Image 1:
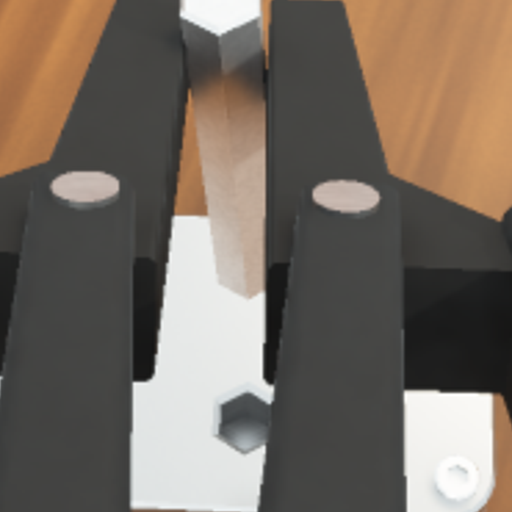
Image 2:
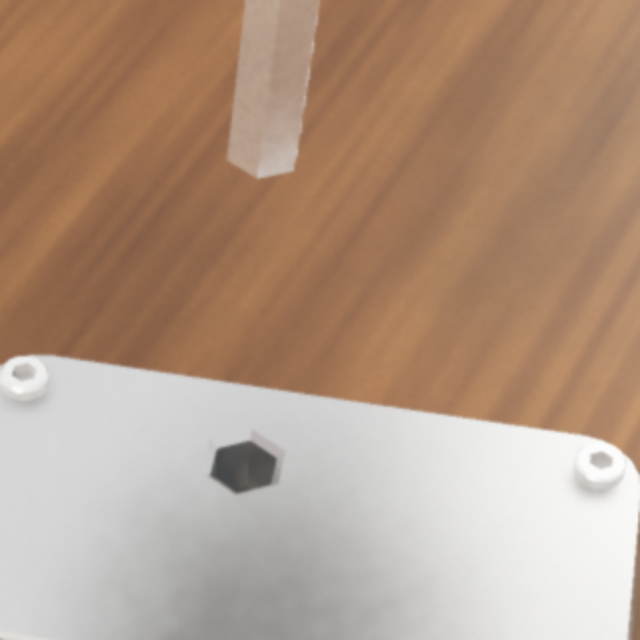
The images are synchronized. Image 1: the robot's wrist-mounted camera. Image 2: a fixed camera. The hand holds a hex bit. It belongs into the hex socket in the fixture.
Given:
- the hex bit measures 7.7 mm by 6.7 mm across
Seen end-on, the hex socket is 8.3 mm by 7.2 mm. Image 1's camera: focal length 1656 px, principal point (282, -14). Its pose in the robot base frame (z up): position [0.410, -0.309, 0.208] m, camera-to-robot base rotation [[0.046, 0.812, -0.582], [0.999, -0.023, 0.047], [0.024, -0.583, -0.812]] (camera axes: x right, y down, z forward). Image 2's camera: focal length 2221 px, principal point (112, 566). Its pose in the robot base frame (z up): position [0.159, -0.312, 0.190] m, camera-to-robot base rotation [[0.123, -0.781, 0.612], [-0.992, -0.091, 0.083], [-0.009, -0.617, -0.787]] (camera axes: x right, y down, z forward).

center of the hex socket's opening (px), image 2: (244, 461)
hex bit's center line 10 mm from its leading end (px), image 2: (272, 78)
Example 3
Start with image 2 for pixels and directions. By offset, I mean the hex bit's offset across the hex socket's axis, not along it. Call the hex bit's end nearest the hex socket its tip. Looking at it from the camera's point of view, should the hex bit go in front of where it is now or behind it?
front
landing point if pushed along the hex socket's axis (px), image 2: (245, 456)
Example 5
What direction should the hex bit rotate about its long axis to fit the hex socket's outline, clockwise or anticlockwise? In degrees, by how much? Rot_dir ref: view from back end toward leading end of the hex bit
1° clockwise
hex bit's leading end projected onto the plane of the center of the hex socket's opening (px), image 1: (246, 423)
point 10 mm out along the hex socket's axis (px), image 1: (247, 389)
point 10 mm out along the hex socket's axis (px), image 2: (247, 403)
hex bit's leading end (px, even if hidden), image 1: (249, 269)
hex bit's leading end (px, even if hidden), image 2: (262, 156)
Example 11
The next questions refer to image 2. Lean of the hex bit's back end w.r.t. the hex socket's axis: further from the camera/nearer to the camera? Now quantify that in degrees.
1° nearer
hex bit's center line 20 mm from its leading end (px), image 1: (239, 180)
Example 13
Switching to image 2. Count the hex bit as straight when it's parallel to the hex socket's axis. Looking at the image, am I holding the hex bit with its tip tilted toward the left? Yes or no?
Yes
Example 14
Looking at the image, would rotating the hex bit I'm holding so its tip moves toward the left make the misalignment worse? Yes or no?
Yes
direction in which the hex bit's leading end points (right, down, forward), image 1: [0.03, 0.59, 0.81]
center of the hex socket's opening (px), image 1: (246, 418)
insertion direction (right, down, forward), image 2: [0.01, 0.62, 0.79]
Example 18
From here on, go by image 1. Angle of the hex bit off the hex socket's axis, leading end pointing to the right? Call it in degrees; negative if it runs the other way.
3
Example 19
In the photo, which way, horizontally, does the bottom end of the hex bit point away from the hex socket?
Right
